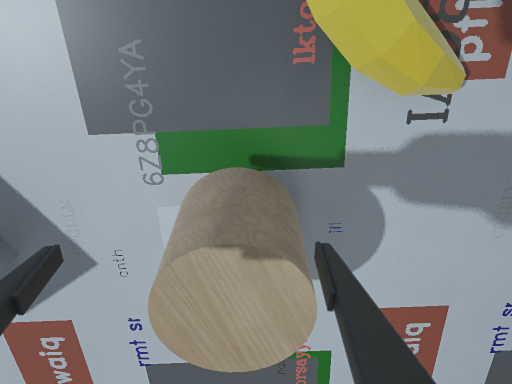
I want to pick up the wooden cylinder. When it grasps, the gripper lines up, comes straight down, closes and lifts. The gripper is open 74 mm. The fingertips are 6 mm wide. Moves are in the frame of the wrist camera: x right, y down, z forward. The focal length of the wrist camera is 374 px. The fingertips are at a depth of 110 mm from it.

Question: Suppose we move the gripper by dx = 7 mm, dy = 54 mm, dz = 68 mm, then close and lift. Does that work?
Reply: No.
